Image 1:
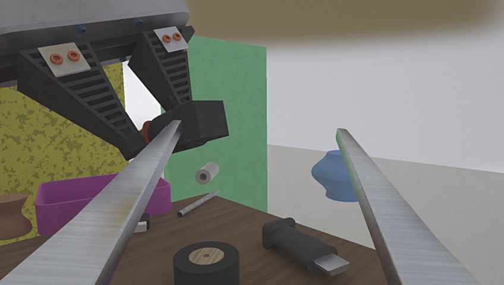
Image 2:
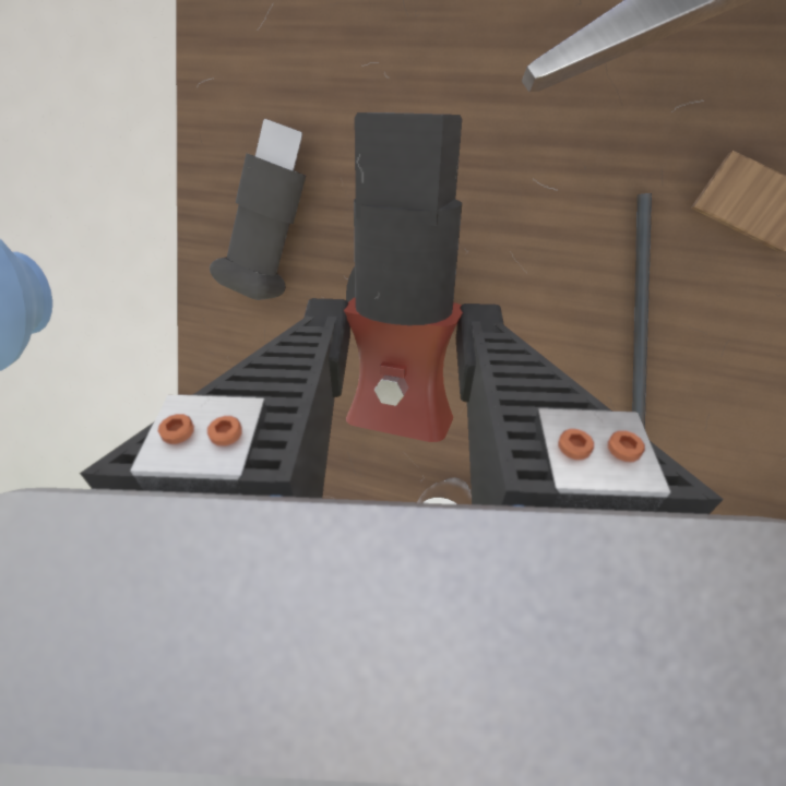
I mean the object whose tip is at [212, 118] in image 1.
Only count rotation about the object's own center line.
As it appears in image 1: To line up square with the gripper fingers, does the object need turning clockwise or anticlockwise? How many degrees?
Anticlockwise, 17 degrees
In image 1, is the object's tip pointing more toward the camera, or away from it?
Toward
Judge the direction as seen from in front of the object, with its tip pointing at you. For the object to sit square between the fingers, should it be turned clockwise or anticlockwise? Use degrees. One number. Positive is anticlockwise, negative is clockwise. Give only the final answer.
17
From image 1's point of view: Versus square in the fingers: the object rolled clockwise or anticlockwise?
Clockwise
